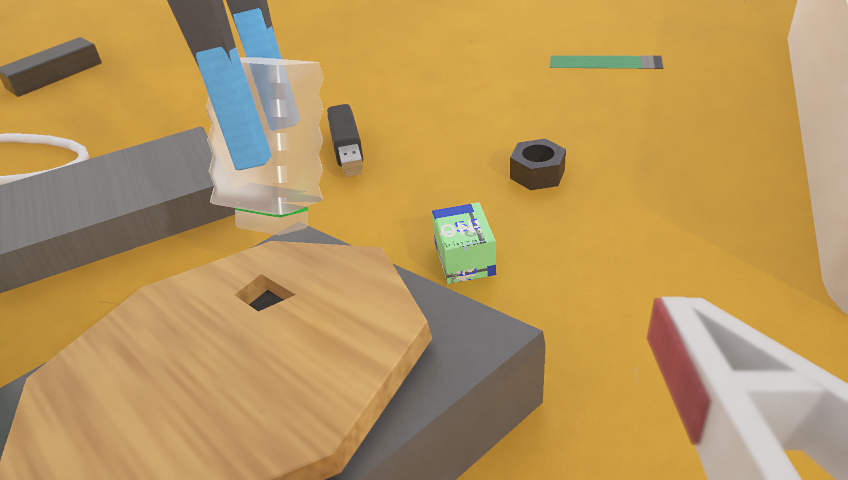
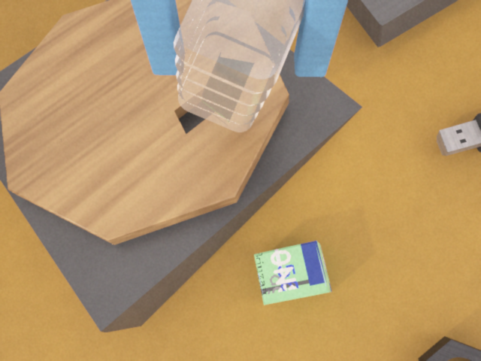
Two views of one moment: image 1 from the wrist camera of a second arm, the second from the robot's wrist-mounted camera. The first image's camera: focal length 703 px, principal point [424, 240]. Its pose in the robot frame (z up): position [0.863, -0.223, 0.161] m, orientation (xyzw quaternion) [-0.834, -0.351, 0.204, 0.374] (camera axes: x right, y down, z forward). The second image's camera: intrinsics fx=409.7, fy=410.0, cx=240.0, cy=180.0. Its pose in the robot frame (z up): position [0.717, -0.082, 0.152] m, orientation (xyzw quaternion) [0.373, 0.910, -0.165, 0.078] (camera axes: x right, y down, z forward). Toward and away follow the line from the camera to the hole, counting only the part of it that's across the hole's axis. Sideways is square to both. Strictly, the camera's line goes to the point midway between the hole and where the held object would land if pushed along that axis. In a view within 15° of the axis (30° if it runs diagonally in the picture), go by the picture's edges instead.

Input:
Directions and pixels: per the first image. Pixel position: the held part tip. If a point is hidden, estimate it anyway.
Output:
[268, 227]
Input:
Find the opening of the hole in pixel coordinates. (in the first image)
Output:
[262, 293]
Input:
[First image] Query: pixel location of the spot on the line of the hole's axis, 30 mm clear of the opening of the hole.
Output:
[225, 205]
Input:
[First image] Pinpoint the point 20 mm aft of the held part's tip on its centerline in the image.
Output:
[266, 161]
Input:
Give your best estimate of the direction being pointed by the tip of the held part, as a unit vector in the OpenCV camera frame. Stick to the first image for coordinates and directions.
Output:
[-0.05, 0.95, 0.30]
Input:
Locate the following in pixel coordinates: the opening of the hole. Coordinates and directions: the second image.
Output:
[199, 107]
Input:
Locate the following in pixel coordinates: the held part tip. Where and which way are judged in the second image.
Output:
[224, 92]
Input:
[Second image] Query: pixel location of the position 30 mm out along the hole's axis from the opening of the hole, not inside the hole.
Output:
[181, 52]
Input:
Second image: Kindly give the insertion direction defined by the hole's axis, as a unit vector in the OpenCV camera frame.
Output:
[0.10, 0.40, 0.91]
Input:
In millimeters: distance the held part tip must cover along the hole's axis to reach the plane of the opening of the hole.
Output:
15 mm
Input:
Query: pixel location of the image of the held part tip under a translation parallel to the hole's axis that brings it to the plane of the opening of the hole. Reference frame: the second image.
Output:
[230, 116]
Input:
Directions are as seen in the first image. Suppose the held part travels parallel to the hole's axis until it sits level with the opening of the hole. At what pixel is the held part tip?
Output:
[284, 269]
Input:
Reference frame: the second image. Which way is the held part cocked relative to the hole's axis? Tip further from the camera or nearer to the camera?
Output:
further
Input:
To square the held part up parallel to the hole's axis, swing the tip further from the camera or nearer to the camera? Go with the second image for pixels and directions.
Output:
nearer
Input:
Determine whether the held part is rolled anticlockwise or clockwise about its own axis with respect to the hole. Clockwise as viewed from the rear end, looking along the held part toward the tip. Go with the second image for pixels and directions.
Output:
anticlockwise
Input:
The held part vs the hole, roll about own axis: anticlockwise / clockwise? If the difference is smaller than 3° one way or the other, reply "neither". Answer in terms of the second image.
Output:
anticlockwise
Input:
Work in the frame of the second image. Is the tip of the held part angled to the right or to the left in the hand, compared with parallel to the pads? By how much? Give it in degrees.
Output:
7° left
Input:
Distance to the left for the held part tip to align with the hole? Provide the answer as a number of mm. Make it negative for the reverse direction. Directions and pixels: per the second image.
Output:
10
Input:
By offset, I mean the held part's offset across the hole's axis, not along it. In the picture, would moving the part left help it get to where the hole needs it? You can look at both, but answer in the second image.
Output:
Yes
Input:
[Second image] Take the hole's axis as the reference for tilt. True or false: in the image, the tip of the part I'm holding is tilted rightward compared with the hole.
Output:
False
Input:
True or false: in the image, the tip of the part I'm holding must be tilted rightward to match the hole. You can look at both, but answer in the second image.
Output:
True
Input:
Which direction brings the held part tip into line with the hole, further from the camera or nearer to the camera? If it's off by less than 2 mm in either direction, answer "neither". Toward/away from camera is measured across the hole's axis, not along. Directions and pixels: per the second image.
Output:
further
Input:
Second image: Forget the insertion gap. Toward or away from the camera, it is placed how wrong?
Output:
Too much toward the camera
